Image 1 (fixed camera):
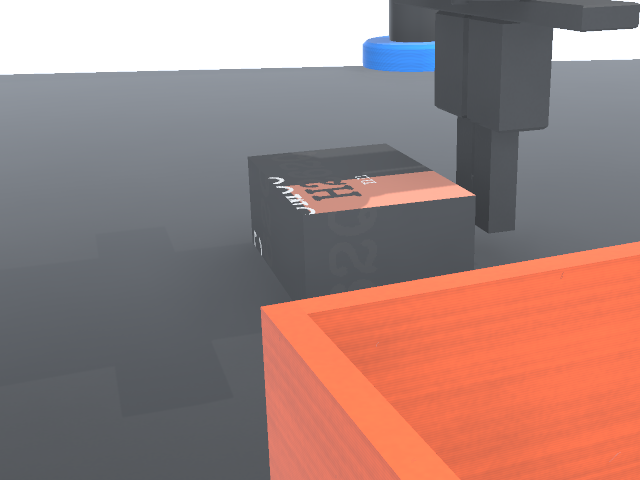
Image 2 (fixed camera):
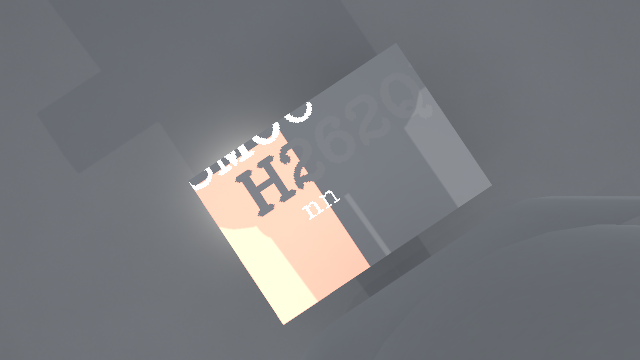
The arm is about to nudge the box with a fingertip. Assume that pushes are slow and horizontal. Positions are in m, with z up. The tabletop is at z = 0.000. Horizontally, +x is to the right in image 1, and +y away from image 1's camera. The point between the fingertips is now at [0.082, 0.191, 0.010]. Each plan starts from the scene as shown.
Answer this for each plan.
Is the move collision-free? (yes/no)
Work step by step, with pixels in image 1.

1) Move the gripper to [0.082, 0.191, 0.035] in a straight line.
Path of the gripper's tip: [484, 220] to [486, 144]
Height above the table: 0.010 m to 0.035 m
Nothing is in the way.
Answer: yes

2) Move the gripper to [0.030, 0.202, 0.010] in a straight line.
Path of the gripper's tip: [484, 220] to [320, 216]
Height above the table: 0.010 m to 0.010 m
After 0.018 m, a finger hits the box at [432, 170].
Answer: no
